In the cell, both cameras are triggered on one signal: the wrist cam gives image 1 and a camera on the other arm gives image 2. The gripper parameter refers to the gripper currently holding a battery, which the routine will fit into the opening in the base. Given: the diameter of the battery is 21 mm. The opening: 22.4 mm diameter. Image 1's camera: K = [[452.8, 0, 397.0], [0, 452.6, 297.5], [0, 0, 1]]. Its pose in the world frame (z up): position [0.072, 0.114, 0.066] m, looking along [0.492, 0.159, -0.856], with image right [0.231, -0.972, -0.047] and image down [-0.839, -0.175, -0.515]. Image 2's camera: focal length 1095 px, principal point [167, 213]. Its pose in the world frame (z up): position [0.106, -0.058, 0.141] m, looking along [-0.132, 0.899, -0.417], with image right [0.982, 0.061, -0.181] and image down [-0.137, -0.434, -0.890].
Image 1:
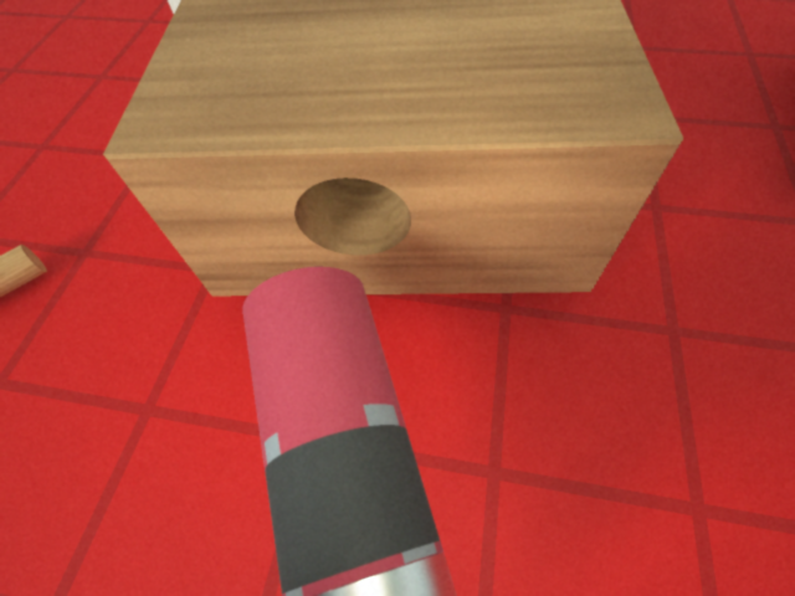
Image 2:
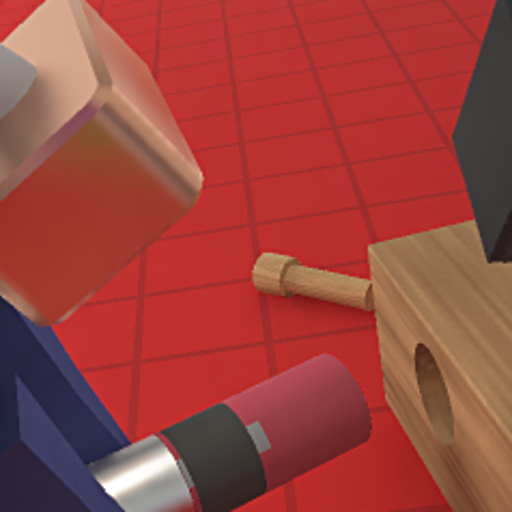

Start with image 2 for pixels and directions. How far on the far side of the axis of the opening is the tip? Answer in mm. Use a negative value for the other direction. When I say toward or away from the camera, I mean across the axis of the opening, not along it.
6
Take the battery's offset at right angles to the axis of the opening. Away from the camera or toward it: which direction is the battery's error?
Away from the camera.
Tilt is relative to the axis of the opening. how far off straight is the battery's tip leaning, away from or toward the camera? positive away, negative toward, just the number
+13°
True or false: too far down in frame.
False
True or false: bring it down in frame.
True
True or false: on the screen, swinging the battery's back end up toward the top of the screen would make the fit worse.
False
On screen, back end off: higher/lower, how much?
Lower, 11°
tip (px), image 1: [305, 301]
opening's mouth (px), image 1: [353, 220]
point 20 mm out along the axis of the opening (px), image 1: [345, 311]
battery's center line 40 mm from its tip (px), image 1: [361, 553]
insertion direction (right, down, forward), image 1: [0.02, -0.86, 0.51]
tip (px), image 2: [344, 397]
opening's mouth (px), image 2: [433, 394]
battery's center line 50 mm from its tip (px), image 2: [141, 497]
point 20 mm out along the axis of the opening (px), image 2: [343, 416]
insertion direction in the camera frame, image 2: [0.97, -0.23, 0.06]
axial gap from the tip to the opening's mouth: 18 mm
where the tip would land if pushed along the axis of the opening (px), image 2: [421, 378]
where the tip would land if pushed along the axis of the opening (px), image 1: [316, 223]
